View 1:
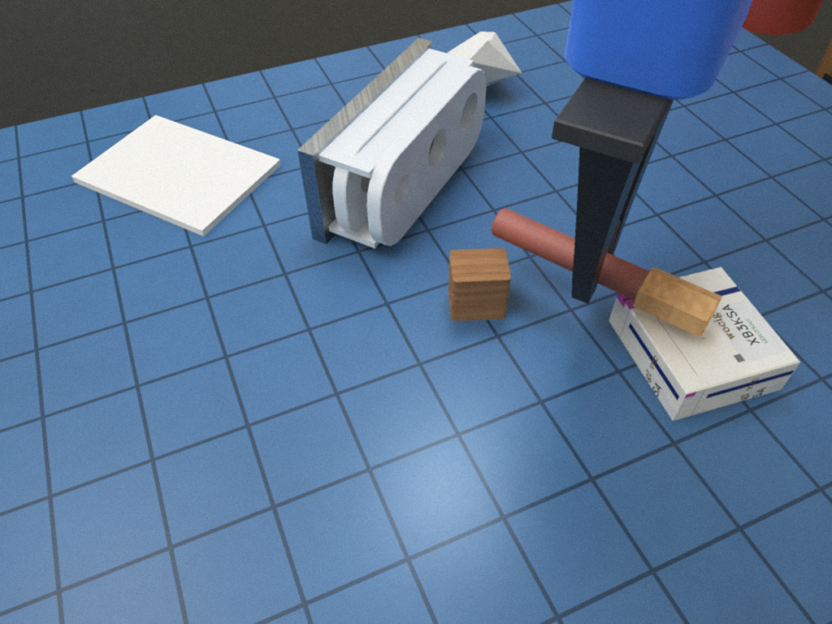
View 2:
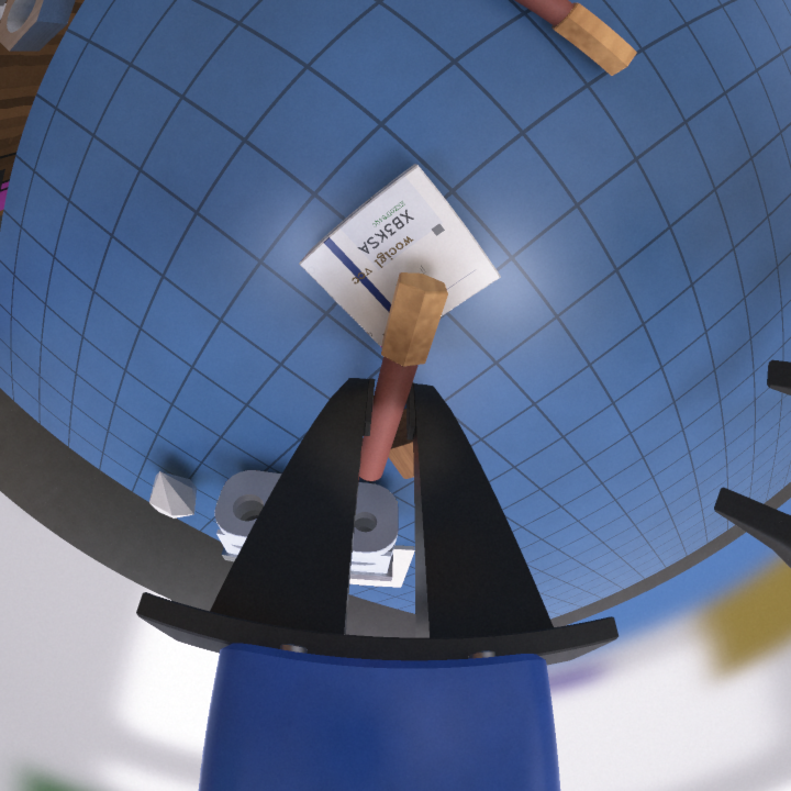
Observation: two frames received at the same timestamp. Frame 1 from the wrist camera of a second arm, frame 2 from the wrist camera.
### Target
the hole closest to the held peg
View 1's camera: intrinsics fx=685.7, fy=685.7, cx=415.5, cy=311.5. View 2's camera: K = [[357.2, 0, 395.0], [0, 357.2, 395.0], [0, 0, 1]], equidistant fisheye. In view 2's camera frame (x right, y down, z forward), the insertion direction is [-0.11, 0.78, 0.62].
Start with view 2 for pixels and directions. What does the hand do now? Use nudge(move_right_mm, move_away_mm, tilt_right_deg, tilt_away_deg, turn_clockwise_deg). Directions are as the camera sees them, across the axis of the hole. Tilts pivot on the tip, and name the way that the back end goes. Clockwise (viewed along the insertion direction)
nudge(0.3, 0.3, -7, 0, 0)
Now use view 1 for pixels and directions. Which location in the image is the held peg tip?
(498, 221)
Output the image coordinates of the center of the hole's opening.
(402, 189)
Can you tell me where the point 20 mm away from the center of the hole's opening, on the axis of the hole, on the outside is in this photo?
(443, 203)
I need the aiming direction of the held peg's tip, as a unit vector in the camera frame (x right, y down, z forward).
[-0.82, -0.44, 0.38]
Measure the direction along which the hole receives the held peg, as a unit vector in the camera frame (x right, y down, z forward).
[-0.88, -0.36, 0.32]
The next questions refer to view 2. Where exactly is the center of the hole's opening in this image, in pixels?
(365, 521)
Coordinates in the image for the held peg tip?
(369, 471)
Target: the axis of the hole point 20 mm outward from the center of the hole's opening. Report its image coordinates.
(367, 501)
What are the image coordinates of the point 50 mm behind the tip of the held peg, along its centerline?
(393, 384)
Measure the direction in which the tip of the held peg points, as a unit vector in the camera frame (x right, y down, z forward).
[-0.23, 0.76, 0.61]
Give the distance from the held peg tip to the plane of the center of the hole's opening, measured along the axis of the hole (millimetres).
45.2 mm
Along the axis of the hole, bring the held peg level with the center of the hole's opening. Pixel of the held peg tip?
(364, 522)
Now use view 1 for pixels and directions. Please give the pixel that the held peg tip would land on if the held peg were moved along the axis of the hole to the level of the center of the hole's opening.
(402, 188)
